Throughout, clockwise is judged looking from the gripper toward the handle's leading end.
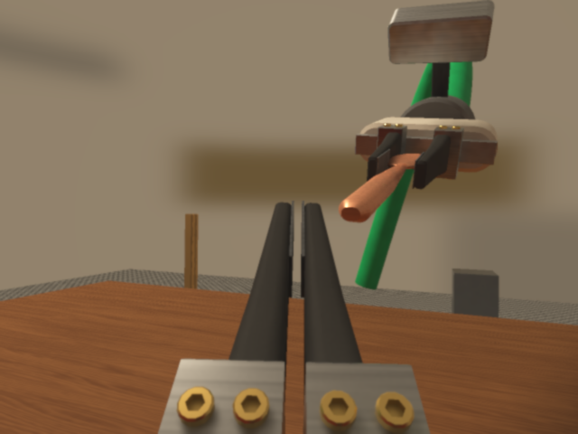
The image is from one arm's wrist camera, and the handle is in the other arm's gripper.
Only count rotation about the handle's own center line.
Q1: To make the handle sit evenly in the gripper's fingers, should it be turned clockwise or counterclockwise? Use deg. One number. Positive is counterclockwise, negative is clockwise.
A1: 3.5
